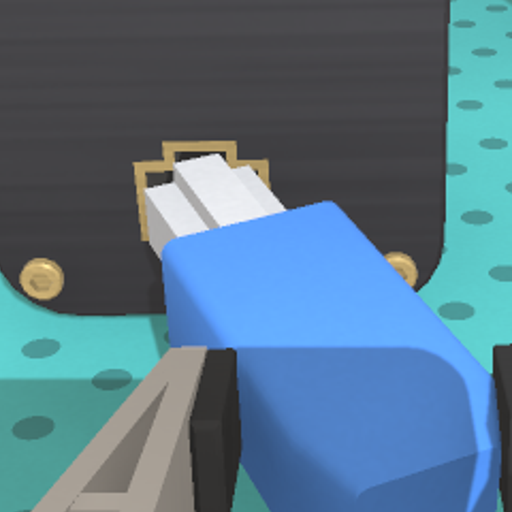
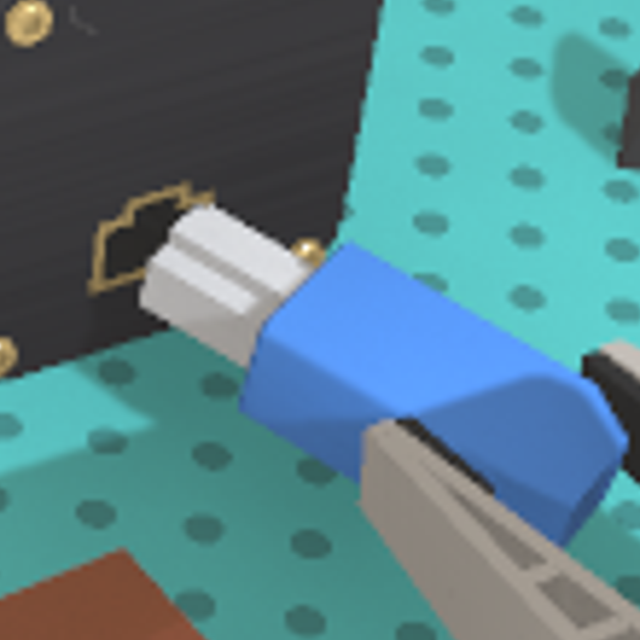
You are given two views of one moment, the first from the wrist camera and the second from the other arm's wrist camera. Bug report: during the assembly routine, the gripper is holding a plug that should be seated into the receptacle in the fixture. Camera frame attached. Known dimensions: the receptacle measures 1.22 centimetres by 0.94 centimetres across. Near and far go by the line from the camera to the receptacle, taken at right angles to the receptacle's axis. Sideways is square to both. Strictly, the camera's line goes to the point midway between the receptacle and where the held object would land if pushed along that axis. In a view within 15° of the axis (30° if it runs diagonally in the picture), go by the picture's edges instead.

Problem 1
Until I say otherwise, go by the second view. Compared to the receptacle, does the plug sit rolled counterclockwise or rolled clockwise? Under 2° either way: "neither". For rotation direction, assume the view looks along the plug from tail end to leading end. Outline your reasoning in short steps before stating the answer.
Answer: Across its leading end, its midline runs from (142, 281) to (201, 225)
Matched to the receptacle, that would run from (142, 281) to (201, 225)
So it's rolled about 0°
Answer: neither
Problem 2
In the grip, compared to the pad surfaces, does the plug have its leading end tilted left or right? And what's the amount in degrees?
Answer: 26° left
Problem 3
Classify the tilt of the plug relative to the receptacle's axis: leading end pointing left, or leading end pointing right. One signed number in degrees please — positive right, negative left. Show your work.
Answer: Leading end at (172, 252)
50 mm back along its center line: (579, 495)
If it were straight, that would be at (444, 556)
The difference has a component of 144.9 px right
At about 10.15 px/mm, that's 144.9 / 10.15 = 14.3 mm
Its tail end leans asin(14.3 / 50) = 17° that way, so its leading end points left
Answer: -17
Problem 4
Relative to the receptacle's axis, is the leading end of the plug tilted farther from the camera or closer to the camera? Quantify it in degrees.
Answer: 21° closer
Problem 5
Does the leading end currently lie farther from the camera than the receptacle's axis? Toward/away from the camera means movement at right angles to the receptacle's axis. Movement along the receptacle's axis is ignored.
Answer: no
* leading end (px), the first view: (198, 203)
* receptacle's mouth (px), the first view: (204, 200)
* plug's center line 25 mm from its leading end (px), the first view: (293, 331)
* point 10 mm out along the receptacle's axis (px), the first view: (194, 242)
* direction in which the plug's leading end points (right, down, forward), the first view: [-0.43, -0.56, 0.71]
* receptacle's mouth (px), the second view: (151, 242)
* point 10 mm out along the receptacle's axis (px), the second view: (201, 297)
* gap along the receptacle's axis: 4.1 mm
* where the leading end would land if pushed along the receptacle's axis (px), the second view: (152, 230)
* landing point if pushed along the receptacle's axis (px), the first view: (202, 187)
